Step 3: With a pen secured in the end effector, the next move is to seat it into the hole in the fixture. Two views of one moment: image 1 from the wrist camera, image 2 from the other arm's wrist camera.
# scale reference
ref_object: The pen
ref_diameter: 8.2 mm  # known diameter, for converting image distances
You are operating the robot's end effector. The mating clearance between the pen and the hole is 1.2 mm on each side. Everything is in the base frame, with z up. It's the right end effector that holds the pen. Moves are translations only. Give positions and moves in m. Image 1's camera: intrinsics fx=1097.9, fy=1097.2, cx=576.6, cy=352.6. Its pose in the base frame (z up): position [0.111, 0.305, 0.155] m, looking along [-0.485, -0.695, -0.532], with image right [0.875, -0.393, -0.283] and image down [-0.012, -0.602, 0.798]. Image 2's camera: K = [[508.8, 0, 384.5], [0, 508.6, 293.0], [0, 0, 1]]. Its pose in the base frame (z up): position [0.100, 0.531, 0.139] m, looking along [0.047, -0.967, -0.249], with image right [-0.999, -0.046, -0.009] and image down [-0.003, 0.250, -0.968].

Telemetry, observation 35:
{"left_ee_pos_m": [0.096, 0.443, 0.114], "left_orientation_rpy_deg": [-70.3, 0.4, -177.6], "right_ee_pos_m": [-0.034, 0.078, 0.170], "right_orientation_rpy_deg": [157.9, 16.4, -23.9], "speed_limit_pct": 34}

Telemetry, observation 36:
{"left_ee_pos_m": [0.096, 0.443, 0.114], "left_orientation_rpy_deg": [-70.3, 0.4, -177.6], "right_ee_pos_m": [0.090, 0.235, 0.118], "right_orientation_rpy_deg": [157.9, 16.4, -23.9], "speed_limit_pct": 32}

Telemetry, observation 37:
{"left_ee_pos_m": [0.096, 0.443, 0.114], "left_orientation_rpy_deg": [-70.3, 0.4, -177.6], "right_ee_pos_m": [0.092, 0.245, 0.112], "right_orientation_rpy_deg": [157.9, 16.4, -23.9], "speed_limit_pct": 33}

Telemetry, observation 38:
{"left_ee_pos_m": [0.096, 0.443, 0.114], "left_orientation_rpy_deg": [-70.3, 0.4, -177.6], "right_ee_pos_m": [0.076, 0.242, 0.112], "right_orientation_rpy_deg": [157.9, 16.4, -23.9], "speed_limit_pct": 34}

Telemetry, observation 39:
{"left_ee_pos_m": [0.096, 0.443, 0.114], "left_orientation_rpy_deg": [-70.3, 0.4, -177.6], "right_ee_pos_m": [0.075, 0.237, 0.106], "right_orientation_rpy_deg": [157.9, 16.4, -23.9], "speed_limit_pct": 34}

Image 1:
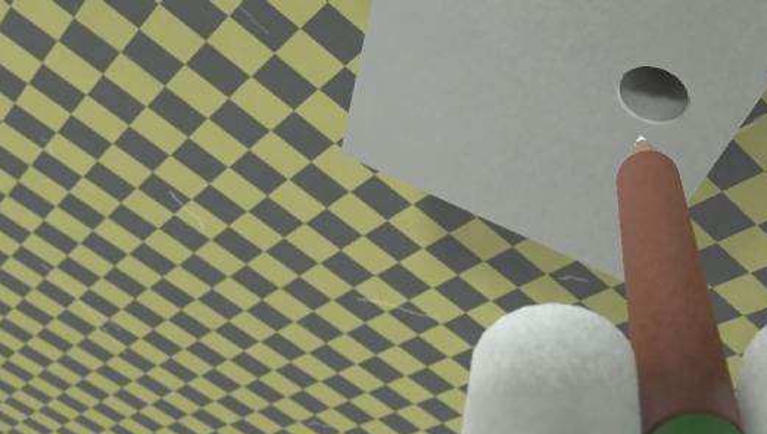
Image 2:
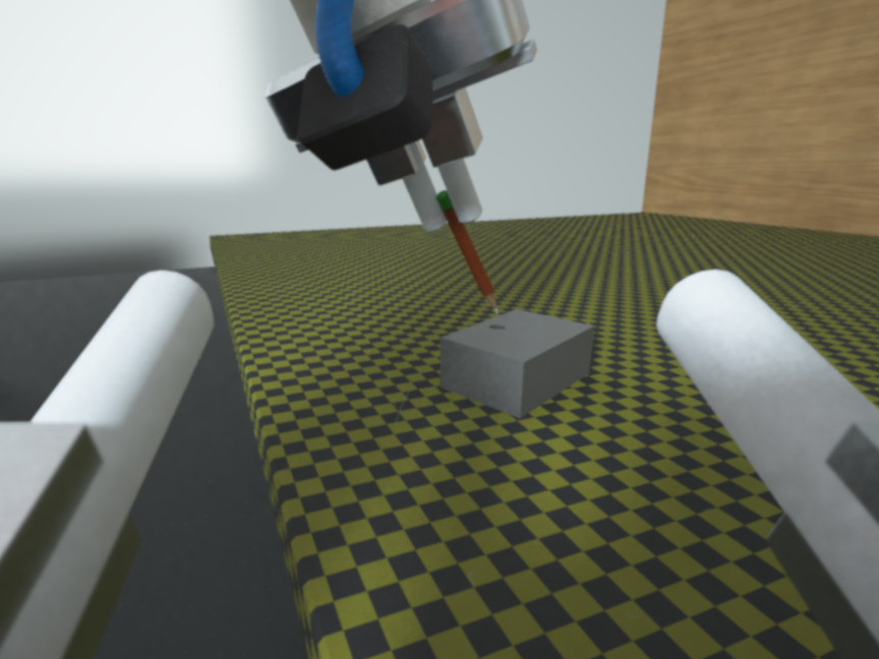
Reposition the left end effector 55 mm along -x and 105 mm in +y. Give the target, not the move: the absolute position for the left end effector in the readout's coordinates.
[0.041, 0.548, 0.114]
